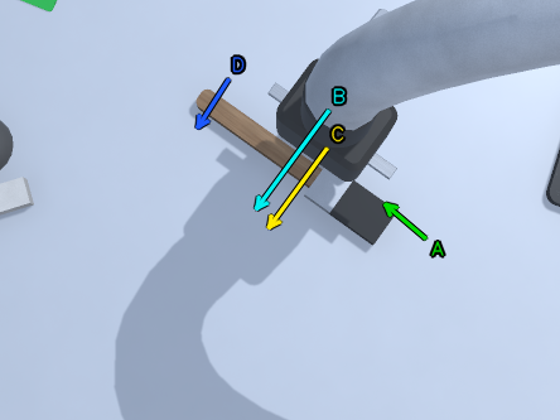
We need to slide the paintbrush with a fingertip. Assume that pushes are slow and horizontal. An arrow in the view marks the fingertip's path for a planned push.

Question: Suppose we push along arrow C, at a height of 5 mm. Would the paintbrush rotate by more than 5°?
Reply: Yes
